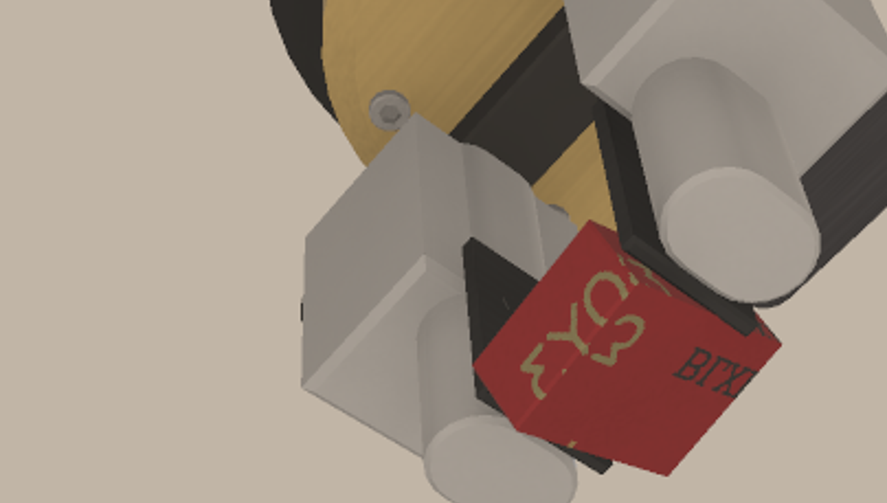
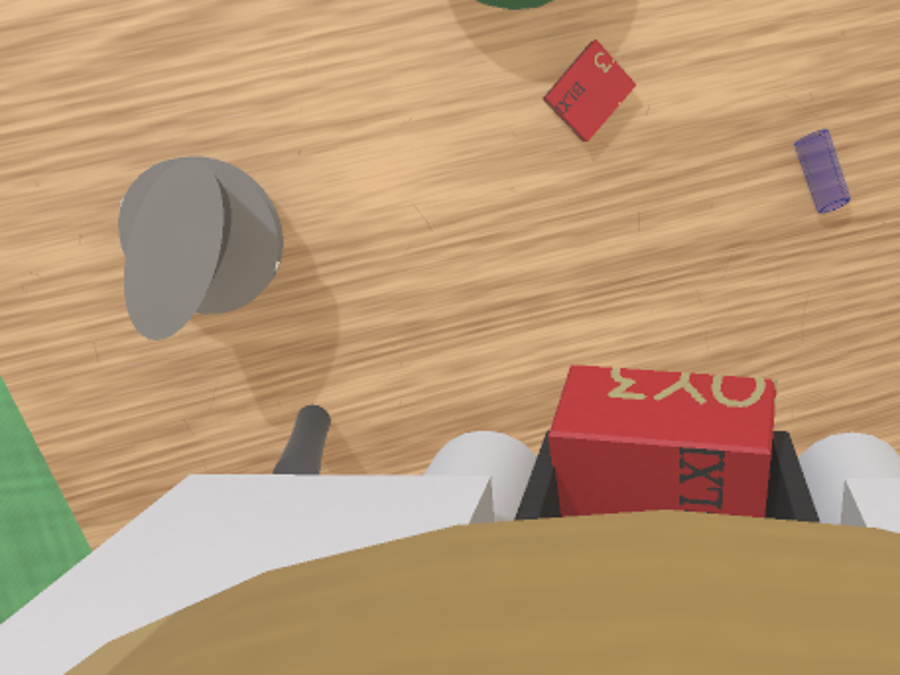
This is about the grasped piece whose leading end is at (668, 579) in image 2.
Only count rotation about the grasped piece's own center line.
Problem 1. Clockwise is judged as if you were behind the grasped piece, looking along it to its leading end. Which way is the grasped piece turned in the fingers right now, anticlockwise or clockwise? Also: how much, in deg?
clockwise, 7°
